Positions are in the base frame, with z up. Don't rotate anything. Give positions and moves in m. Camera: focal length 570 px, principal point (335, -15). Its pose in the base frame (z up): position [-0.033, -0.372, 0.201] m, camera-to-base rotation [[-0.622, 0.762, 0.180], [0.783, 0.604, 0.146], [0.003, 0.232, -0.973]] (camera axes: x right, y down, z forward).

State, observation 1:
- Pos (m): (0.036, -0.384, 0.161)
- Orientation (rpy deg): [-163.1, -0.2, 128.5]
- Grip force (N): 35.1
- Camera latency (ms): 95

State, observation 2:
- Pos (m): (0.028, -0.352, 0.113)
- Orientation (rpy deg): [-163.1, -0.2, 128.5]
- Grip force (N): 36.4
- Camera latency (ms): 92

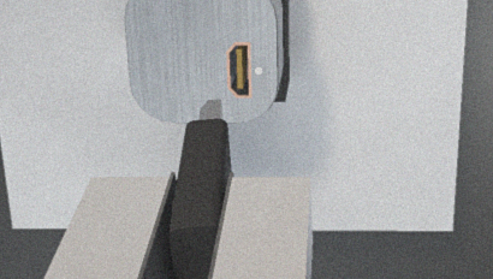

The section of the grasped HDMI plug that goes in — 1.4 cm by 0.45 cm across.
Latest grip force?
36.4 N

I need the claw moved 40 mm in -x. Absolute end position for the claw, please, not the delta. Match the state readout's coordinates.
(-0.012, -0.352, 0.113)

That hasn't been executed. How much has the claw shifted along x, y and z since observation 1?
(-0.008, 0.032, -0.048)

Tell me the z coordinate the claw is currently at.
0.113 m
